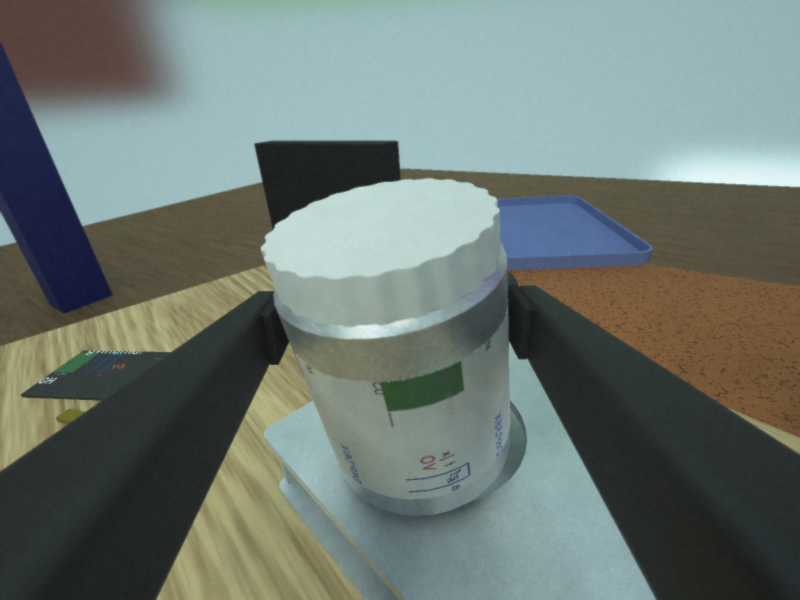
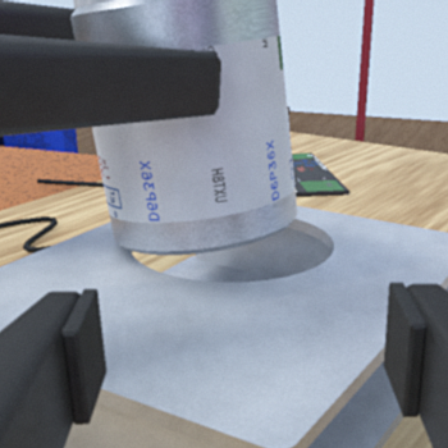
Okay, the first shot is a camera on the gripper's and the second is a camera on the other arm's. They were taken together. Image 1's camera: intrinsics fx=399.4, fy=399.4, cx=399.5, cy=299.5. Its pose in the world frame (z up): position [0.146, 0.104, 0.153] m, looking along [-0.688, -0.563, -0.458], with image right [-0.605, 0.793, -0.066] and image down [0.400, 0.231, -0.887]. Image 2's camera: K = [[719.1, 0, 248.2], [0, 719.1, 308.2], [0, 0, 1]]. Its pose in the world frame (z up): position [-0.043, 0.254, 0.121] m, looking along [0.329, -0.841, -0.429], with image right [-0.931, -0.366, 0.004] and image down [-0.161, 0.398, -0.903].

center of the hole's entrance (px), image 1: (434, 425)
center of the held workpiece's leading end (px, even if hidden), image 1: (422, 433)
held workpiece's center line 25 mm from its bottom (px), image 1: (412, 385)
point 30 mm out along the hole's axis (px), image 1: (432, 363)
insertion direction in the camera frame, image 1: [0.07, 0.89, 0.46]
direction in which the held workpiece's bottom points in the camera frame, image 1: [0.16, 0.83, 0.54]
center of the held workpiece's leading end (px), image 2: (206, 227)
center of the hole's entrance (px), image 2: (232, 242)
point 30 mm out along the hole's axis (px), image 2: (232, 156)
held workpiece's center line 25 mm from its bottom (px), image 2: (196, 155)
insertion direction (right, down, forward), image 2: [0.00, 0.90, 0.43]
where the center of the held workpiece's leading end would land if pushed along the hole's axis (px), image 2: (206, 239)
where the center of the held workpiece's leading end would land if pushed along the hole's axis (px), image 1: (422, 441)

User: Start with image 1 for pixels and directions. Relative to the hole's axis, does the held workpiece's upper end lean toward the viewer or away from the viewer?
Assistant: toward

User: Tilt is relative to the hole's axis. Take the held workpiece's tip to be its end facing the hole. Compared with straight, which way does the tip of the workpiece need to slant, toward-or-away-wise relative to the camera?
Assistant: Toward the camera

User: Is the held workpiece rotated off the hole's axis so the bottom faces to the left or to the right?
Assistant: right

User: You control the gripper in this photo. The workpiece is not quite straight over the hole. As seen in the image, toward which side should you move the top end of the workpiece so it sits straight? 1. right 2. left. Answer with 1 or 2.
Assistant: 1

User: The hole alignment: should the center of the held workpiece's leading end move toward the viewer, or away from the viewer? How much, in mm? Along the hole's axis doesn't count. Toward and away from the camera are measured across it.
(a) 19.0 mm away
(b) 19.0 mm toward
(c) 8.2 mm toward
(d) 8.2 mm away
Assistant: d

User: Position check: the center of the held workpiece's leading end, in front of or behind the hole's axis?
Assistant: in front

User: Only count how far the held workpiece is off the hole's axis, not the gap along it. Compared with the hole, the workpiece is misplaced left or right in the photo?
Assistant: Left

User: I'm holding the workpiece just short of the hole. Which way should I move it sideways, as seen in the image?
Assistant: Right.

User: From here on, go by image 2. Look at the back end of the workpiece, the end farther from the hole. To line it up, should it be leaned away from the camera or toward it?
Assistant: Toward it
